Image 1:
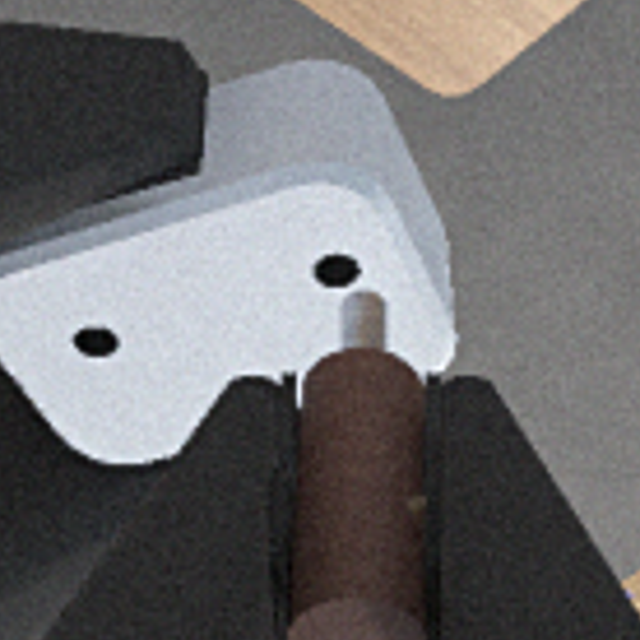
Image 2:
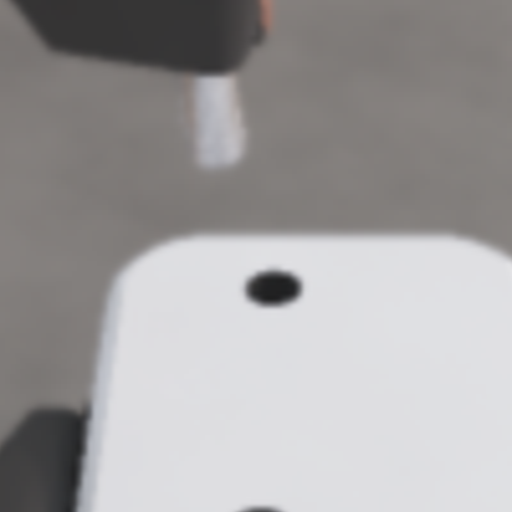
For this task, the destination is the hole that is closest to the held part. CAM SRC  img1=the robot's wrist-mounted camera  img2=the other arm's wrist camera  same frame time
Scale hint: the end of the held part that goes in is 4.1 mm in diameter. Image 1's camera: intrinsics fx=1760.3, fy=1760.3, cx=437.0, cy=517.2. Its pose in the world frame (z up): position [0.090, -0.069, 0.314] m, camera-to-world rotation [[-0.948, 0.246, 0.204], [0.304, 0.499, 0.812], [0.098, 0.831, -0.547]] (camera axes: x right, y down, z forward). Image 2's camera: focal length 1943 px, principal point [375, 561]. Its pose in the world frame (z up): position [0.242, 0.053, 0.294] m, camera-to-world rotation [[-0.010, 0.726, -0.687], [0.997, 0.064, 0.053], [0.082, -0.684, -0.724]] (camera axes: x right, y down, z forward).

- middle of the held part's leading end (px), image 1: [364, 306]
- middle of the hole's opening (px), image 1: [336, 271]
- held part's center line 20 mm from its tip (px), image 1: [360, 471]
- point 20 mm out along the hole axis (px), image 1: [343, 431]
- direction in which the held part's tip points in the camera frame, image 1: [-0.01, -0.76, 0.65]
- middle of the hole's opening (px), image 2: [273, 288]
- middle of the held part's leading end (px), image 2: [216, 150]
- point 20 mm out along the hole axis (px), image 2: [261, 57]
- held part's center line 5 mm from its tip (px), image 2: [207, 93]
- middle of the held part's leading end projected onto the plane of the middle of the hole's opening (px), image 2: [224, 256]
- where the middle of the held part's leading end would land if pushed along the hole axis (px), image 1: [360, 231]

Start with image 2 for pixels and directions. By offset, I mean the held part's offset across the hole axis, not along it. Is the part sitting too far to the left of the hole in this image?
Yes

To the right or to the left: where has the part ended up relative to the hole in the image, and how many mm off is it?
To the left, 3.6 mm

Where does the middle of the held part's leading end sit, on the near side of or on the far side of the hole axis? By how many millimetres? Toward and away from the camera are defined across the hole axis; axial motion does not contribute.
4.2 mm to the far side

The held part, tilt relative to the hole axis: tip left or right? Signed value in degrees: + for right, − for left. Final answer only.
4
